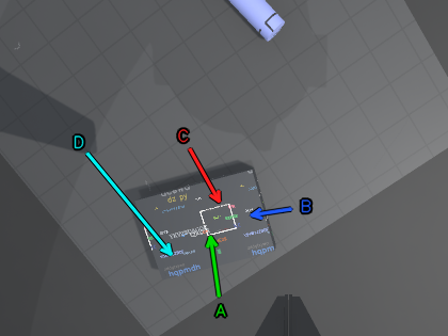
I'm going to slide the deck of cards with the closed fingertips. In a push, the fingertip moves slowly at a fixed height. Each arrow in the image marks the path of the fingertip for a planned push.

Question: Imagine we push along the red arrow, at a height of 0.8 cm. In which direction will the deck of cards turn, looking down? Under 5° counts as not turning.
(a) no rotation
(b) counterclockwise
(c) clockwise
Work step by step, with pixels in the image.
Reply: The push goes from [190, 149] to [218, 201].
In the image, it goes mostly down.
The center of mass is at [208, 223].
The push's line passes right of the center of mass.
Pushing down, right of the center of mass, turns it clockwise.
Answer: c
